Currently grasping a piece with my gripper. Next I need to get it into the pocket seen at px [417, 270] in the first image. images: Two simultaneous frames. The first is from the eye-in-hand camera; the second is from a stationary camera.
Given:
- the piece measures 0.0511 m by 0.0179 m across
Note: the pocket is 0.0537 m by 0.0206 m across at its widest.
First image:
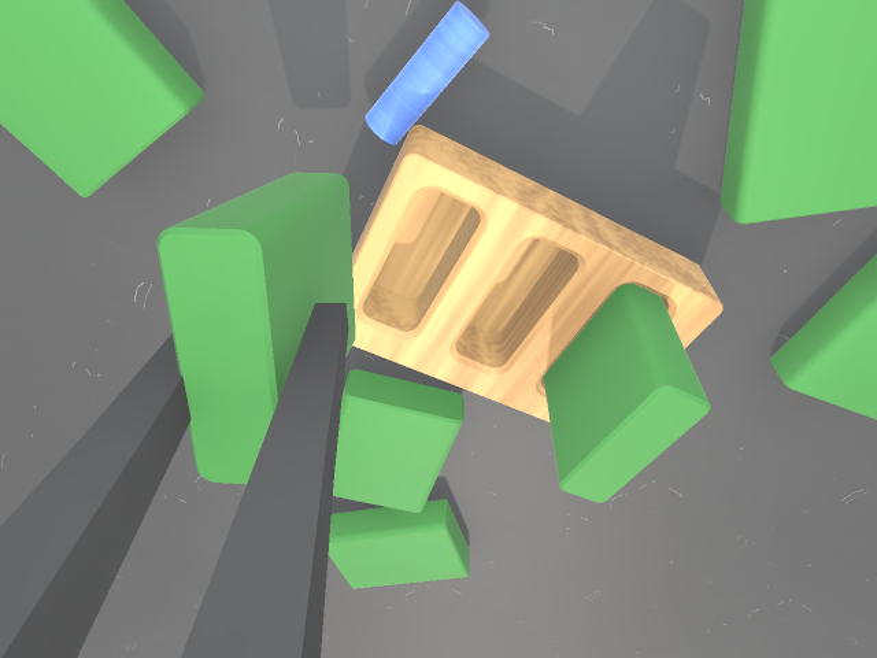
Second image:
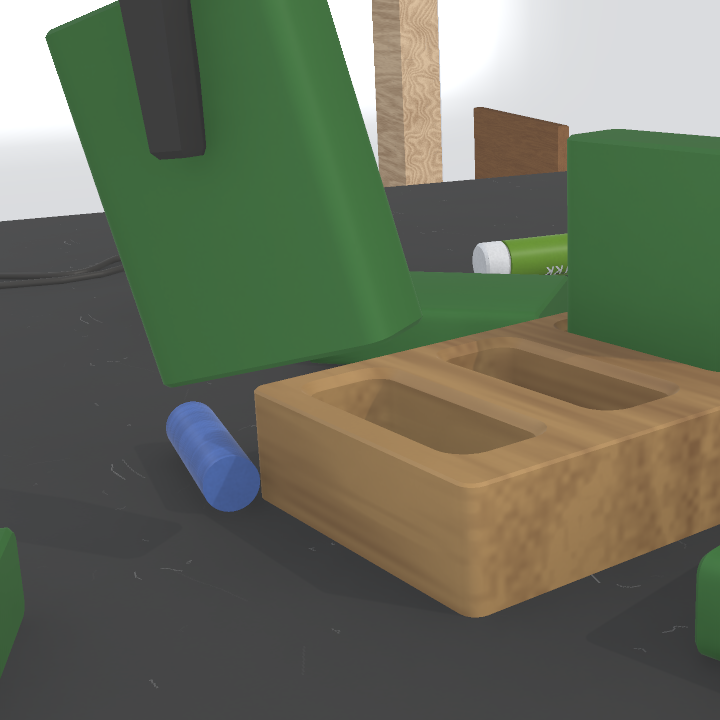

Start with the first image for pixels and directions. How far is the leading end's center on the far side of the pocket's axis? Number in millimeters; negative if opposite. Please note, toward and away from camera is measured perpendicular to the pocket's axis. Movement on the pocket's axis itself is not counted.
-4.6
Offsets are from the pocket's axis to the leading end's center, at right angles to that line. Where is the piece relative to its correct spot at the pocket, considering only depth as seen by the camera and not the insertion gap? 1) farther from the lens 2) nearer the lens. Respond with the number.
2
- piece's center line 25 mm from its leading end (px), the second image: x=248, y=224
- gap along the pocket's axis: 16.5 mm
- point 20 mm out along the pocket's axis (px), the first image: x=412, y=306
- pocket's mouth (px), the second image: x=416, y=406
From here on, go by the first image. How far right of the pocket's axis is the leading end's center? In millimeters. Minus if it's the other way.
-28.2
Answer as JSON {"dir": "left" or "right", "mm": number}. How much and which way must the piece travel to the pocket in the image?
{"dir": "right", "mm": 28.2}
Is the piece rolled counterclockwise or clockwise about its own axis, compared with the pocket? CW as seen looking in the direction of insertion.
counterclockwise
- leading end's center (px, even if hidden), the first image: x=322, y=263
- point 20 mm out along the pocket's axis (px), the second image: x=412, y=308
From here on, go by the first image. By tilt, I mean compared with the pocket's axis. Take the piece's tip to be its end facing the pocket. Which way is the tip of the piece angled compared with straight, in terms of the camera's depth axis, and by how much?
Away from the camera, 14°
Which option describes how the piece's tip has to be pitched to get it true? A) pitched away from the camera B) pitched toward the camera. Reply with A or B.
B
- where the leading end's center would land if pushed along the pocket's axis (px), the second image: x=296, y=440
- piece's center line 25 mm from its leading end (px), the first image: x=296, y=291
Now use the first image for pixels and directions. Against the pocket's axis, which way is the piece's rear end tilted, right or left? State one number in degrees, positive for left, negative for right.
+6
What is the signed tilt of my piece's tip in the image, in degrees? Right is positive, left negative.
6°
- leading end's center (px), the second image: x=290, y=355
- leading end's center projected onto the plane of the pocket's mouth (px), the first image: x=333, y=235
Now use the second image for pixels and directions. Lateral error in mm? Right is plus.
-23.5 mm
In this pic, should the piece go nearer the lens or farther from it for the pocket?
Farther
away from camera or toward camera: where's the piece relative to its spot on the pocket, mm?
toward camera, 16.2 mm
